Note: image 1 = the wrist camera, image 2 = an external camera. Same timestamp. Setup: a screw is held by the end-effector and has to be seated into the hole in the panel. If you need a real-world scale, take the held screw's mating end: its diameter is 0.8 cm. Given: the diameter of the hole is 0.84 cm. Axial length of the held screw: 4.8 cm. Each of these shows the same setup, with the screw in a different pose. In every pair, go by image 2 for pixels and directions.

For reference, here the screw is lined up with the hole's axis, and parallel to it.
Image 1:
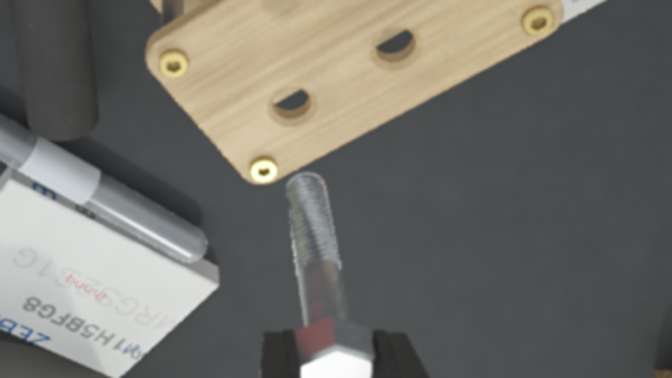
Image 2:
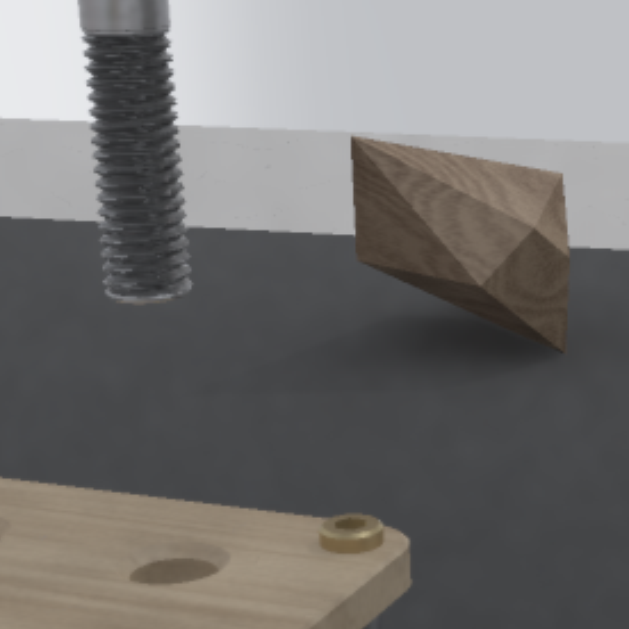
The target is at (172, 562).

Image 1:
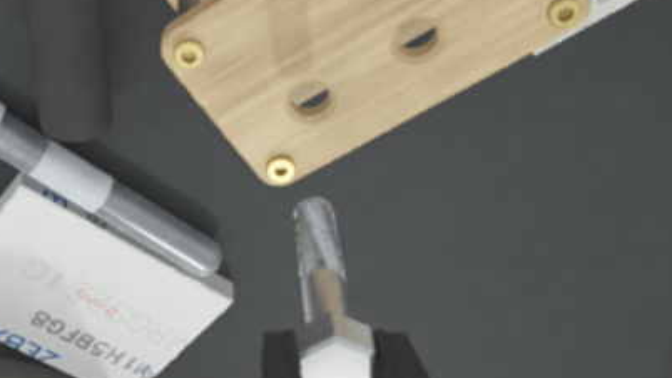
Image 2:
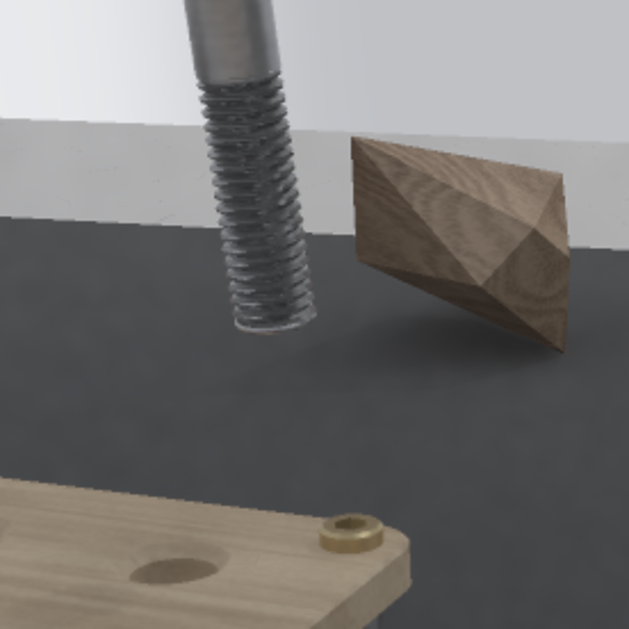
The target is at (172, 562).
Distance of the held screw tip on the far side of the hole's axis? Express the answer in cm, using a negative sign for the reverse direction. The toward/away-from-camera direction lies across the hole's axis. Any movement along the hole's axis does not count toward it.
0.4
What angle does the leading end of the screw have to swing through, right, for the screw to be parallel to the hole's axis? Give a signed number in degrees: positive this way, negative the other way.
-4
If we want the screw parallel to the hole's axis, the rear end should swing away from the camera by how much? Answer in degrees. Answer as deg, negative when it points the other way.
4
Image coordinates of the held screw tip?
(275, 321)
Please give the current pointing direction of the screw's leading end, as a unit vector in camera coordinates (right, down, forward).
[0.07, 0.91, 0.41]
